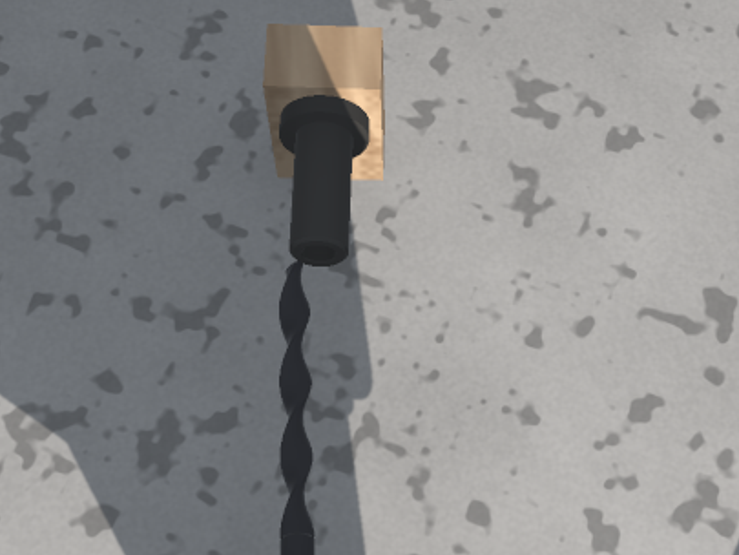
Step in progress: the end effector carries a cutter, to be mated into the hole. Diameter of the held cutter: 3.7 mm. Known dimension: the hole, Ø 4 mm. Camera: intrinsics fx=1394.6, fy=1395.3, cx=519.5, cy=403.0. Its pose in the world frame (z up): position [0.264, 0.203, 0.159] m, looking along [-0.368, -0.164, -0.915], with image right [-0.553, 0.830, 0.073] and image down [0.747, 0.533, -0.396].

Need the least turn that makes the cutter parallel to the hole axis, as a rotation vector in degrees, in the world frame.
[-1, 2, -4]
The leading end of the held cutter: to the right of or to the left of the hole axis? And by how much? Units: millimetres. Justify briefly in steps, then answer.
Leading end at [294, 268], hole at [318, 254]
Gap along the axis ≈ 1.8 mm
Pushed straight in, it lands at [294, 255]
Its miss has a component of 23.8 px left
Scale that way ≈ 8.53 px/mm
Offset = 23.8 / 8.53 = 2.8 mm
So: Left, 2.8 mm
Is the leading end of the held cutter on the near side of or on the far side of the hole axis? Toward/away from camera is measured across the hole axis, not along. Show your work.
Leading end at [294, 268], hole at [318, 254]
Gap along the axis ≈ 1.8 mm
Pushed straight in, it lands at [294, 255]
Its miss has a component of 2.9 px to the far side
Scale that way ≈ 4.13 px/mm
Offset = 2.9 / 4.13 = 0.7 mm
So: Far side
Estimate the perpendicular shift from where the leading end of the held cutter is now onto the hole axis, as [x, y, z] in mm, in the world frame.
[-1.6, 2.3, 0.4]
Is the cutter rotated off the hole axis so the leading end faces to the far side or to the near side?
Far side
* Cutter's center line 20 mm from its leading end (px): [296, 421]
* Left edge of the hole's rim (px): [301, 253]
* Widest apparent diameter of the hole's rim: 34 px
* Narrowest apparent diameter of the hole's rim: 16 px
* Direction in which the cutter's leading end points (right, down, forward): [-0.08, -0.90, 0.43]
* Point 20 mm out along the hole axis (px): [311, 409]
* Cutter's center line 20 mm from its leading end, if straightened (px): [285, 425]
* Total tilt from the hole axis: 4 degrees
